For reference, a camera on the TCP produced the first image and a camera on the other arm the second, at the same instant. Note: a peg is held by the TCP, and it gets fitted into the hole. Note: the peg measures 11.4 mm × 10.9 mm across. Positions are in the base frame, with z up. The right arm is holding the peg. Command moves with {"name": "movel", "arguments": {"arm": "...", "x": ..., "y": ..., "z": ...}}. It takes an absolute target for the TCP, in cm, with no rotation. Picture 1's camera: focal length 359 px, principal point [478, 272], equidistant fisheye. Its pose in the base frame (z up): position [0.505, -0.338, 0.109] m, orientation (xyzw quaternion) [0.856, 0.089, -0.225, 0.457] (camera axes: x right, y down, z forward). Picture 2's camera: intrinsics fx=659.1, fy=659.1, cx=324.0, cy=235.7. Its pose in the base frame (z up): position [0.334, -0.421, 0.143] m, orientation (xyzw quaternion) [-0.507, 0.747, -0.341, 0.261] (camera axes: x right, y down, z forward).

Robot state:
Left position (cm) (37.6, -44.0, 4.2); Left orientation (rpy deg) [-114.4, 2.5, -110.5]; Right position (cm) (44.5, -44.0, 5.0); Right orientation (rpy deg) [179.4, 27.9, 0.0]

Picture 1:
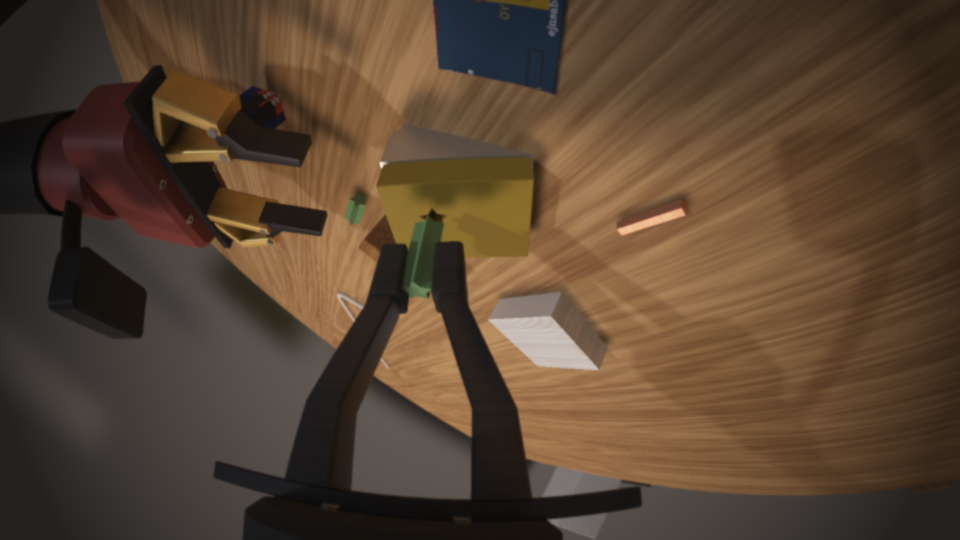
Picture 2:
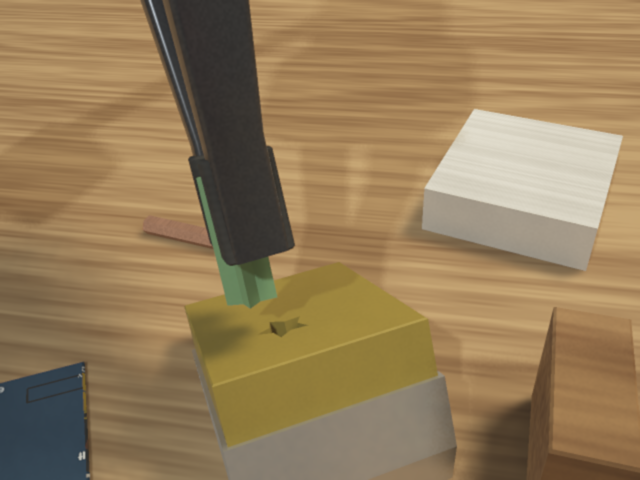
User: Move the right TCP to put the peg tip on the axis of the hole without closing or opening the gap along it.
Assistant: {"name": "movel", "arguments": {"arm": "right", "x": 44.5, "y": -44.5, "z": 5.0}}
